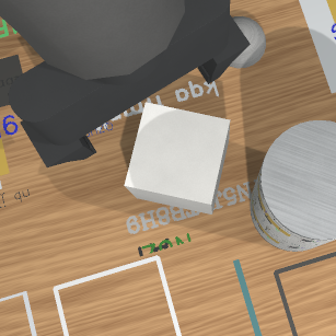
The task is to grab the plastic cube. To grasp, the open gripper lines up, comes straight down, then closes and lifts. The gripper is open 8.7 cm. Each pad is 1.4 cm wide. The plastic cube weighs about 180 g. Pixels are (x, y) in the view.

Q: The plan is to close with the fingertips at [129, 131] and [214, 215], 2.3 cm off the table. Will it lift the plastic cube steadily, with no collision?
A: Yes.
